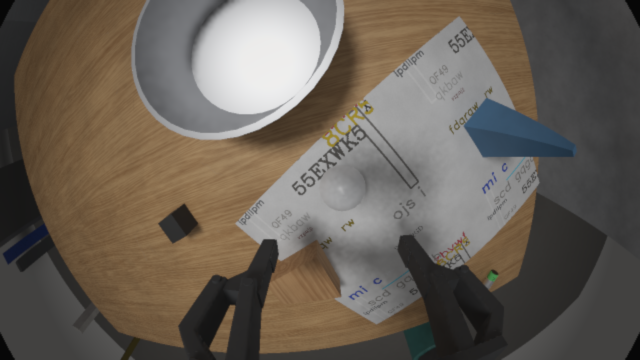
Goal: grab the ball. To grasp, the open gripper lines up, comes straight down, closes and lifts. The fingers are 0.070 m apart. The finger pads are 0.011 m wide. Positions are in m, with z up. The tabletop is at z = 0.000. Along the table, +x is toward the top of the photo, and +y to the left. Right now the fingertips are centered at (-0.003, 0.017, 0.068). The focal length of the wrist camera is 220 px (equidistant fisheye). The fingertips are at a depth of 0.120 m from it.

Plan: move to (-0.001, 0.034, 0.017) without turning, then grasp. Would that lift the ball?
No

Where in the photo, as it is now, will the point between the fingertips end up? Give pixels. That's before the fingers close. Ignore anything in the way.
(311, 205)

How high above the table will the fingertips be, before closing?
0.017 m

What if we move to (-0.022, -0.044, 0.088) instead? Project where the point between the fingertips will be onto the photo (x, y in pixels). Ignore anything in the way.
(441, 285)

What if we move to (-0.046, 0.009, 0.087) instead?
(350, 319)

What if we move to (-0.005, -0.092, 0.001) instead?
(446, 200)
